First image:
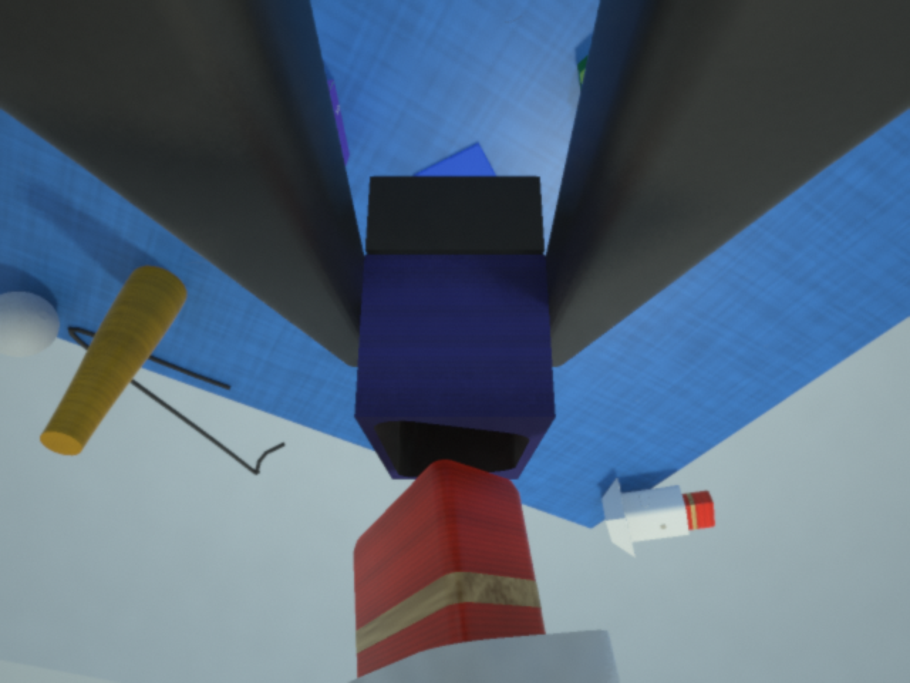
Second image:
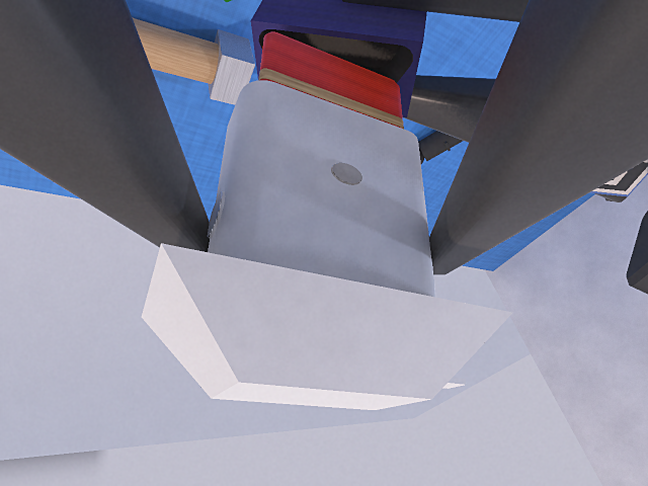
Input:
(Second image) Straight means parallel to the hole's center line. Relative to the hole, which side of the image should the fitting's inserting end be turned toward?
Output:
Right

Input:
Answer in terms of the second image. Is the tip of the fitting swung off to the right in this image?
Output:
No.

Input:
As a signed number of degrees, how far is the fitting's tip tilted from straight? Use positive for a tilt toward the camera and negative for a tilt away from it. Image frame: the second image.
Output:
+4°

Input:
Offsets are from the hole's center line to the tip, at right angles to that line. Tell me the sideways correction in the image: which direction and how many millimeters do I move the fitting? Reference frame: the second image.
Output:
Right, 1 mm

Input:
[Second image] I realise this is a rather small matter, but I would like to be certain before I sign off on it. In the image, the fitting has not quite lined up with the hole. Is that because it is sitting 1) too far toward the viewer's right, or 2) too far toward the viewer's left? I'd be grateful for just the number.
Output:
2

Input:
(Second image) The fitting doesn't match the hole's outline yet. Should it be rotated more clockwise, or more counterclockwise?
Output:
It should be rotated more counterclockwise.

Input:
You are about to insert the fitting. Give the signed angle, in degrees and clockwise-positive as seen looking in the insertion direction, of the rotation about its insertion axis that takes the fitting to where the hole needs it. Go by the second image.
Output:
-25°

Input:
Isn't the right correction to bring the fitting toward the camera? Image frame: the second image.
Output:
No

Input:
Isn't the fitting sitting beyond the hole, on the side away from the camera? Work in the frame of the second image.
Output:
No
